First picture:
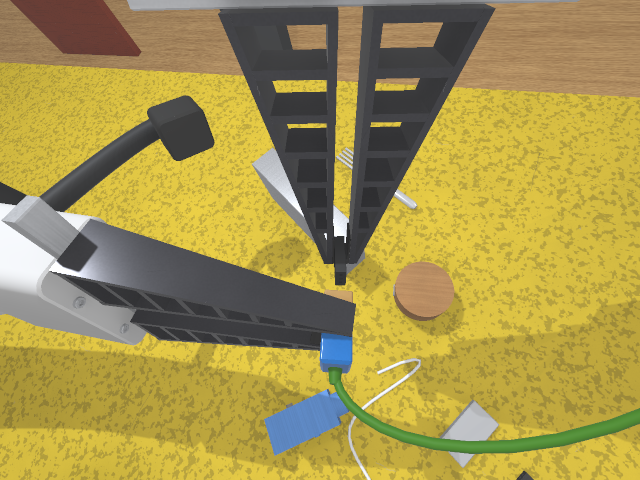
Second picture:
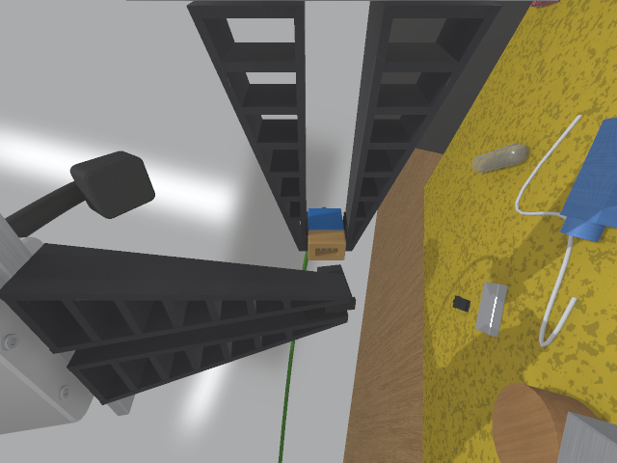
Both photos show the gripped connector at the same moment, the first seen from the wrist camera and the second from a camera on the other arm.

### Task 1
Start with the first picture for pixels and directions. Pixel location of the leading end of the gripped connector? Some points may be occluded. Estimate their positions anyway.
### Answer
(340, 278)

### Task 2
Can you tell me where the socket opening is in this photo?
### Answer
(338, 298)

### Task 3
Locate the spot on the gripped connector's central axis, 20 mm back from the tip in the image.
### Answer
(338, 249)

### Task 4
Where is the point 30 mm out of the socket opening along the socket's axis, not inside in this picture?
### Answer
(340, 247)

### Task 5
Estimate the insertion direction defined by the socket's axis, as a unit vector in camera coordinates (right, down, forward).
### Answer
[-0.07, 0.82, -0.57]

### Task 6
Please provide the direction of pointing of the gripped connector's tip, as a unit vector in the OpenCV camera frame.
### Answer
[0.00, 0.72, -0.69]

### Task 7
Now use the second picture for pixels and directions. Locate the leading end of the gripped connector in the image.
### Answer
(328, 269)

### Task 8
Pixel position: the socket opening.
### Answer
(326, 252)

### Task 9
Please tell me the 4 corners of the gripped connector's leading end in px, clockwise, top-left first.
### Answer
(317, 266), (340, 263), (340, 272), (316, 274)

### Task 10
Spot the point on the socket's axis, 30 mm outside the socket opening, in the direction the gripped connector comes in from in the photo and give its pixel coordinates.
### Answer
(330, 299)

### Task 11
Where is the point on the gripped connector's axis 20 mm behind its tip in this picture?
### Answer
(338, 300)

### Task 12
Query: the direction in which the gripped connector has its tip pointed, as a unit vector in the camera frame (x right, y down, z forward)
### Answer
[-0.15, -0.58, 0.80]

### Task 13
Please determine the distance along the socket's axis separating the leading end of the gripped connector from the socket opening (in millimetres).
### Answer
11.1 mm

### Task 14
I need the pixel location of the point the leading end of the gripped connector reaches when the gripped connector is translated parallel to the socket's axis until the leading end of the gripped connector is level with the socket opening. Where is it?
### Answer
(327, 253)

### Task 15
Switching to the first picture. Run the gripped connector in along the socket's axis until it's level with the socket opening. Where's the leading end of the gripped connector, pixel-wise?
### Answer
(340, 299)

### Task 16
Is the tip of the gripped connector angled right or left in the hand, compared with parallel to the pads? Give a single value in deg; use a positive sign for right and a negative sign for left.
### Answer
0

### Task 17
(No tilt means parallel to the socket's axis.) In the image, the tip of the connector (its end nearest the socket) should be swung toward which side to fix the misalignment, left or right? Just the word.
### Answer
left

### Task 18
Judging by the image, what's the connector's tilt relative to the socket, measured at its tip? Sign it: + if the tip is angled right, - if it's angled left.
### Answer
5°

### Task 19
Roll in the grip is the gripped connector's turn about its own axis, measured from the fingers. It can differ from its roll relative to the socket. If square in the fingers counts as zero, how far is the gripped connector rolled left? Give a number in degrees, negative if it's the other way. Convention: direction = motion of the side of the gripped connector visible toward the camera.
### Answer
0

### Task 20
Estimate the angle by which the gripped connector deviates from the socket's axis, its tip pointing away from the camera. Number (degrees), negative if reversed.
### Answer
-9
